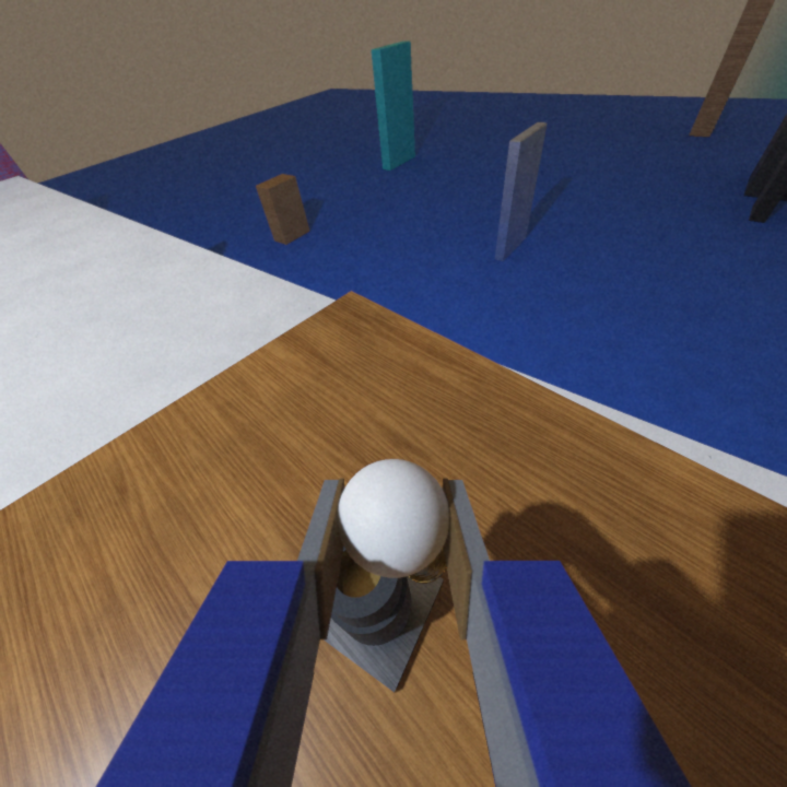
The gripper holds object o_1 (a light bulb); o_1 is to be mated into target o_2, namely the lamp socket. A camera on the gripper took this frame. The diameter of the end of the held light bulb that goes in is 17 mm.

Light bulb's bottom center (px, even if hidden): (424, 556)
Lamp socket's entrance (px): (357, 570)
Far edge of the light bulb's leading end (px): (416, 535)
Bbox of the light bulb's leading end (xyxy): [403, 533, 447, 581]
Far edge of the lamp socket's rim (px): (351, 546)
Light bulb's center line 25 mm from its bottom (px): (404, 529)
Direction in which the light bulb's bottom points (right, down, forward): [0.30, 0.63, 0.72]
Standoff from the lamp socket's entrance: 10.2 mm
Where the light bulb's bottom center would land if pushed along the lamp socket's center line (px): (425, 565)
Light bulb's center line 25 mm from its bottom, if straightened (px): (422, 528)
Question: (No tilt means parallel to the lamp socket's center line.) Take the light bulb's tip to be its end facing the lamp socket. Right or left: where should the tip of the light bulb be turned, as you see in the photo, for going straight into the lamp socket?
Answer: left
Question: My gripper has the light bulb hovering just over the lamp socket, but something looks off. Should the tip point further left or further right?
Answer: Further left.
